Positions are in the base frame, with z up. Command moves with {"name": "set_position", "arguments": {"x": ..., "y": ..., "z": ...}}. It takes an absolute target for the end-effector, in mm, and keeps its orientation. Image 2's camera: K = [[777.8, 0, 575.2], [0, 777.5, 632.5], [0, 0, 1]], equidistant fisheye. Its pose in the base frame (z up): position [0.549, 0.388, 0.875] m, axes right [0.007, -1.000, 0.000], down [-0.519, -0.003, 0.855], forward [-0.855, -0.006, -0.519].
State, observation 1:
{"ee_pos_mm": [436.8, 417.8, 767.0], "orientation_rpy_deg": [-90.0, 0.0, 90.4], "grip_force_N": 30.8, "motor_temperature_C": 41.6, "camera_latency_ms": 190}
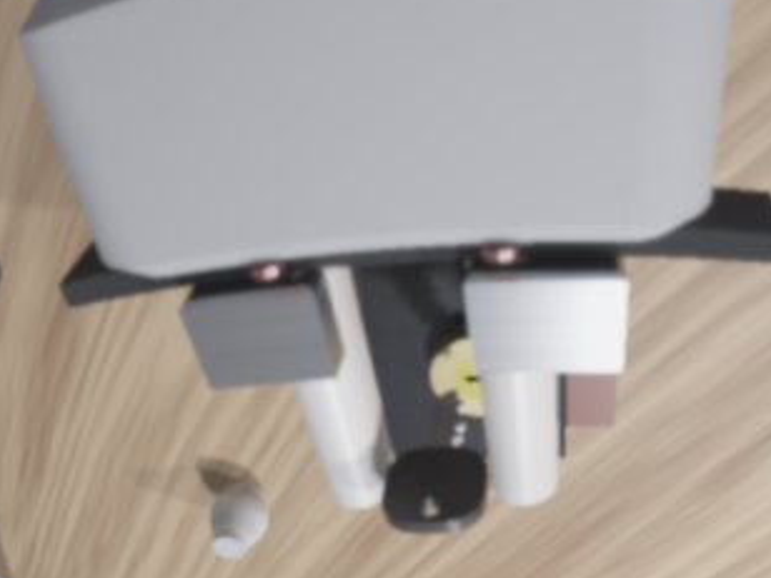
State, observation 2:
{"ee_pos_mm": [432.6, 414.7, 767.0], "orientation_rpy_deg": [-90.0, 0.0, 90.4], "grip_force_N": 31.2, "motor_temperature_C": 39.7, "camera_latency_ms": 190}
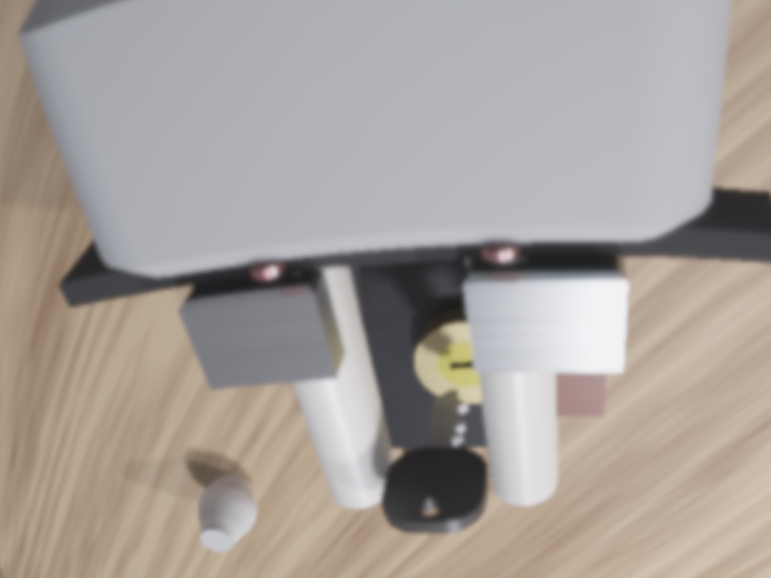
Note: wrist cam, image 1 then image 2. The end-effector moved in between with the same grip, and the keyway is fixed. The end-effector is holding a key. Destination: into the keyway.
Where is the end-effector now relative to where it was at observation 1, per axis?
[-4.2, -3.1, 0.0]
